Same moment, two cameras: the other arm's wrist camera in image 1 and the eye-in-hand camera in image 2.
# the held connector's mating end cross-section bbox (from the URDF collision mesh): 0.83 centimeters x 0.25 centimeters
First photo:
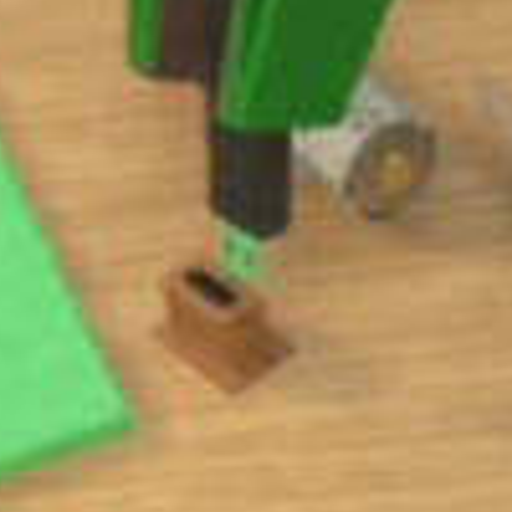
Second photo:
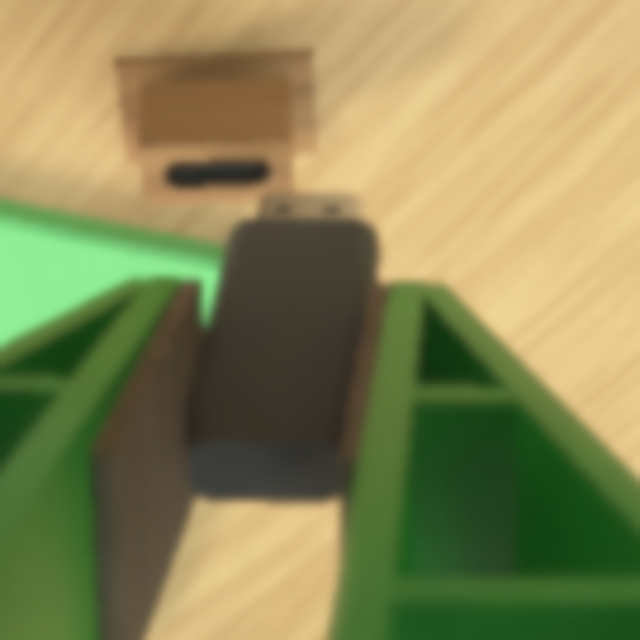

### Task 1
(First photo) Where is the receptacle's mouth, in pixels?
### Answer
(210, 287)
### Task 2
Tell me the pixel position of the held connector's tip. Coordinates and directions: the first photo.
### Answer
(247, 276)
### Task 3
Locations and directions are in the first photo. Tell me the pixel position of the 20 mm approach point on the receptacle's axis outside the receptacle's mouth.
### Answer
(181, 151)
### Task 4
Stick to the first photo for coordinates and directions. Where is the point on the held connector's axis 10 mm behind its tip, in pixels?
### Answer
(248, 195)
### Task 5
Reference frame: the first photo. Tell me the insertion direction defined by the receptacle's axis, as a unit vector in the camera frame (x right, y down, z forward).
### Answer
[0.11, 0.60, 0.79]
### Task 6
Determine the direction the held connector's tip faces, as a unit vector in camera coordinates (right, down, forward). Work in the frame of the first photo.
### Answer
[-0.04, 0.78, 0.62]
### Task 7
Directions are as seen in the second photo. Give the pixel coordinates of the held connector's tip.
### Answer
(311, 206)
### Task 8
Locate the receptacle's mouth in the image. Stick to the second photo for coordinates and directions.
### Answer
(217, 173)
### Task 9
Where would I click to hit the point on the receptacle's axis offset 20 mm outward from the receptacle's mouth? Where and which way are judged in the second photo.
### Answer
(216, 354)
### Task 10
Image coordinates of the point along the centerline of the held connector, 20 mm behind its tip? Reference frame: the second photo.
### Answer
(289, 332)
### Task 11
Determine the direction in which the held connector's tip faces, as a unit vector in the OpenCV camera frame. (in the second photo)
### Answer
[0.03, -0.36, 0.93]
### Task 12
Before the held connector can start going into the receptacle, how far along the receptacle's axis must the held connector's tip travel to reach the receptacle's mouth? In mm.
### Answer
5.4 mm
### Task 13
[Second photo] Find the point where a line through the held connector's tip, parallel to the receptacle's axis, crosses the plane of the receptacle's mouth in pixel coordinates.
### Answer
(309, 160)
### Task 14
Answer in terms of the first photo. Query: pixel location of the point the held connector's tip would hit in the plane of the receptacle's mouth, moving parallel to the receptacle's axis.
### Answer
(254, 311)
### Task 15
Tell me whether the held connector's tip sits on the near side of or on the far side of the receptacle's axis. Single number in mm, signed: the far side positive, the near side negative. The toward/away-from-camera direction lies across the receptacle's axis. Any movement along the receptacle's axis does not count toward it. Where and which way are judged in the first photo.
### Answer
-5.8
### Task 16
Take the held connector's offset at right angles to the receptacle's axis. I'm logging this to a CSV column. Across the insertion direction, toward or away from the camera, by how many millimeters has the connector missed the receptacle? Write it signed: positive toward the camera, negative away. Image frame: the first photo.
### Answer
5.8
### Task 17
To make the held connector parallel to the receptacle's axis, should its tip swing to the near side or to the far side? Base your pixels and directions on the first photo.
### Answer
Far side
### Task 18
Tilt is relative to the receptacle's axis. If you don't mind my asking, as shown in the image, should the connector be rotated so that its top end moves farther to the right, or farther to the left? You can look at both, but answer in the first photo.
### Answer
Its top end should move 10.6° farther to the left.
